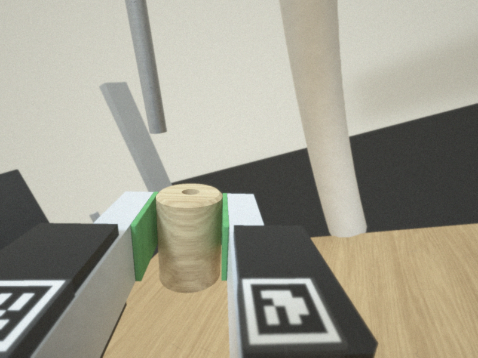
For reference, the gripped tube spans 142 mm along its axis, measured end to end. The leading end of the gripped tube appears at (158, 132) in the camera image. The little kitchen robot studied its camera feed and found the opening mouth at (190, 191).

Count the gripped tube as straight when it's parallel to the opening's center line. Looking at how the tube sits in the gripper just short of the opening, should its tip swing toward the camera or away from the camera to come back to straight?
Its tip should swing 5° toward the camera.

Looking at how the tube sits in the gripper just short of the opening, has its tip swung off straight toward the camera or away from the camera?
Its tip has swung 5° away from the camera.

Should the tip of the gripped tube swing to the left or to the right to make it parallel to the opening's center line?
Left

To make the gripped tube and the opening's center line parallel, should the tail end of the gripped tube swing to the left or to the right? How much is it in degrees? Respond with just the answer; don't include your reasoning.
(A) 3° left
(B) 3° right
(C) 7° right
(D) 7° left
C
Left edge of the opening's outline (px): (181, 192)
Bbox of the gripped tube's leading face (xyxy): [149, 130, 167, 133]
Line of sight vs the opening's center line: 71°
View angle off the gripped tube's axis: 79°
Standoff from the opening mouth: 25.9 mm
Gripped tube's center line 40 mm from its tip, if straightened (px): (154, 21)
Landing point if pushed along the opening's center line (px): (160, 192)
